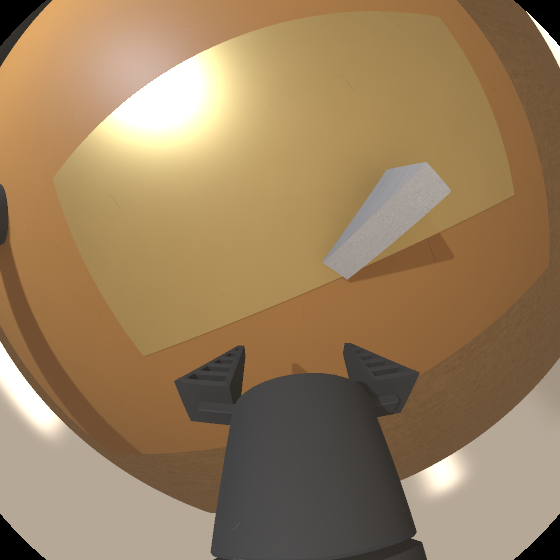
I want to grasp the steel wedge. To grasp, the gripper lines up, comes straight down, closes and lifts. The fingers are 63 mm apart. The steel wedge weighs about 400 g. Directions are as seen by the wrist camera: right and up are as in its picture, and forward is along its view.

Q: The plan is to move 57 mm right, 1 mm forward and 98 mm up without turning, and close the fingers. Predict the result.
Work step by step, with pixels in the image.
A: Open fingertips: [333, 197] and [414, 205]
Their height above the table: 7 mm
Way in: clear.
The fingers overlap it by 38 mm from their tips.
Width at the pads: 37 mm
Once gripped, the pads press on it head-on.
Weight: about 400 g
Center of mass: [387, 212], 9 mm horizontally from the middle of where it's gripped
The pads can hold that.
Answer: It's held firmly, and lifts cleanly.

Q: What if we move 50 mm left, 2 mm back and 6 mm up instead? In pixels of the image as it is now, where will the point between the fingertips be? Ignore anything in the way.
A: [215, 340]

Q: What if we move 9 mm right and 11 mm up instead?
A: [308, 333]

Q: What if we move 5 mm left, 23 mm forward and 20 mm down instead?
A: [285, 366]

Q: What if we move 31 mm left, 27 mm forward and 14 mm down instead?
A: [251, 357]
